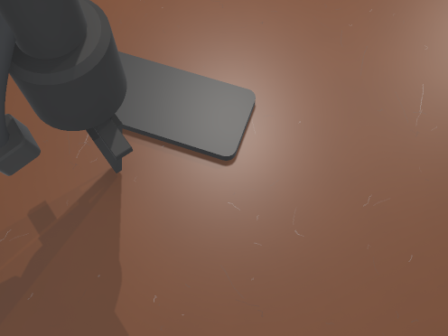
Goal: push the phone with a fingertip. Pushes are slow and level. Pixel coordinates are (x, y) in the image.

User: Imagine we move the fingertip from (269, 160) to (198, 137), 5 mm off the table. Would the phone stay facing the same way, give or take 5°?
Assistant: No
